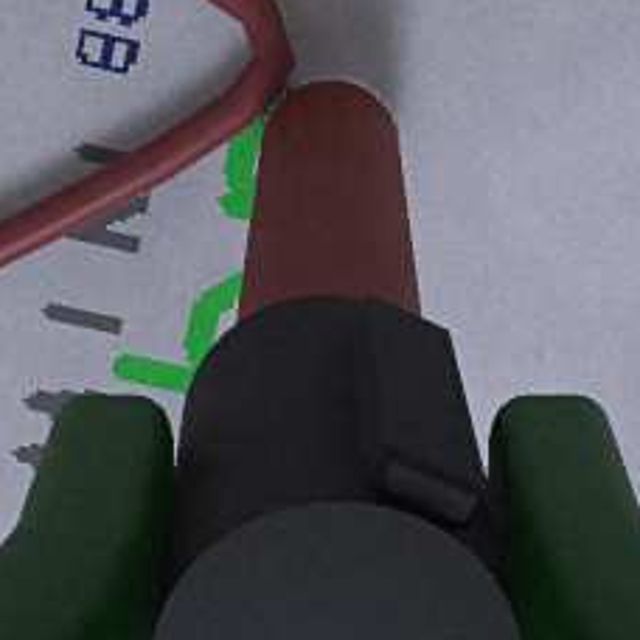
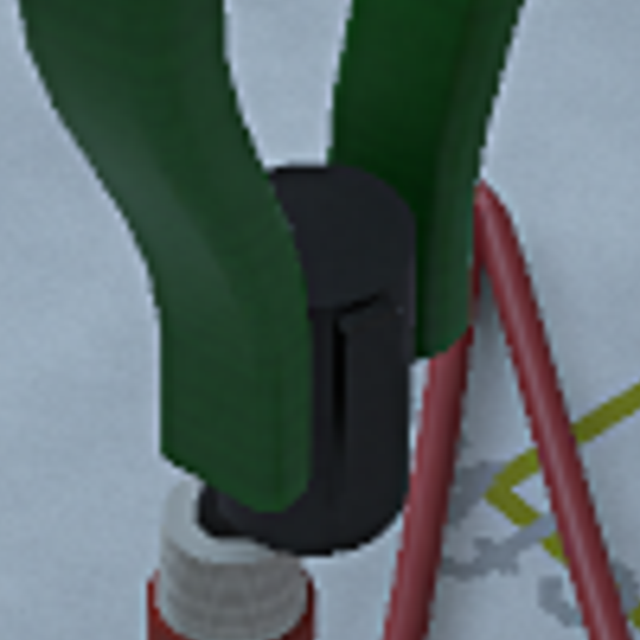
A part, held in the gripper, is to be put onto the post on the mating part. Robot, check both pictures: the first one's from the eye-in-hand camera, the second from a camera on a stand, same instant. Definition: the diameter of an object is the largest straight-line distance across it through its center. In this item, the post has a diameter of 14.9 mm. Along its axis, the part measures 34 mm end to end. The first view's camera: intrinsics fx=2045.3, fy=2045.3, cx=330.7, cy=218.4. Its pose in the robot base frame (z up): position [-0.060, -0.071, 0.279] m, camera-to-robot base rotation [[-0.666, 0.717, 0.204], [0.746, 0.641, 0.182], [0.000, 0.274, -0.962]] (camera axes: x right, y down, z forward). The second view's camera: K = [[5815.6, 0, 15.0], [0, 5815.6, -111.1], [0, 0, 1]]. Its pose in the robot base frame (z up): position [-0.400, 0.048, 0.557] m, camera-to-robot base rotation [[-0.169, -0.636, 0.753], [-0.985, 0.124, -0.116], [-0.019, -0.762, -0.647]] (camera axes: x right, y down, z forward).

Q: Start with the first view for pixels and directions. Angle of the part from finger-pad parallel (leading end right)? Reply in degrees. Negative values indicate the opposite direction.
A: -1

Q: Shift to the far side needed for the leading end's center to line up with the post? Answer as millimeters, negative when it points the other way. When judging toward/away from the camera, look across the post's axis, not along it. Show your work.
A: The first view: leading end at (323, 428), post at (329, 543)
The second view: leading end at (311, 485), post at (232, 460)
Let g be the gap along the axis, d the offset away from the first view's camera, and s the offset to the right in the first view
s ≈ -0.4 mm
In the first view it looks -7.5 mm out along the axis: 0.42 g + 0.91 d = -7.5
In the second view it looks -2.3 mm out along the axis: 0.7 g + 0.43 d - 0.57 s = -2.3
Solving: g = 2.0 mm, d = -9.2 mm
Answer: +9.2

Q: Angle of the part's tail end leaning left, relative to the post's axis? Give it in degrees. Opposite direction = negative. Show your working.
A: Leading end at (323, 428)
20 mm back along its center line: (330, 556)
If it were straight, that would be at (321, 560)
The difference has a component of 8.2 px right
At about 17.66 px/mm, that's 8.2 / 17.66 = 0.5 mm
Its tail end leans asin(0.5 / 20) = 1° that way, so its leading end points left
Answer: -1

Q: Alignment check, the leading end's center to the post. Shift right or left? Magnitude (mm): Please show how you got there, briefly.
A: Leading end at (323, 428), post at (329, 543)
Gap along the axis ≈ 1.9 mm
Pushed straight on, it lands at (323, 418)
Its miss has a component of 6.4 px left
Scale that way ≈ 14.8 px/mm
Offset = 6.4 / 14.8 = 0.4 mm
Answer: right, 0.4 mm
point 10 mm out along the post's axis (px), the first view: (328, 610)
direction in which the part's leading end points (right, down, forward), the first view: [-0.02, -0.26, 0.97]
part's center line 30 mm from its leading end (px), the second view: (314, 265)
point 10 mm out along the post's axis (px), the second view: (232, 386)
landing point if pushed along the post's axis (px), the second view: (310, 499)

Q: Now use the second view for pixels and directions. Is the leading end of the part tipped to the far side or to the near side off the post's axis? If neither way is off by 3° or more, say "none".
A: none

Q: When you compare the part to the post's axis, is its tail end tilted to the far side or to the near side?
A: near side
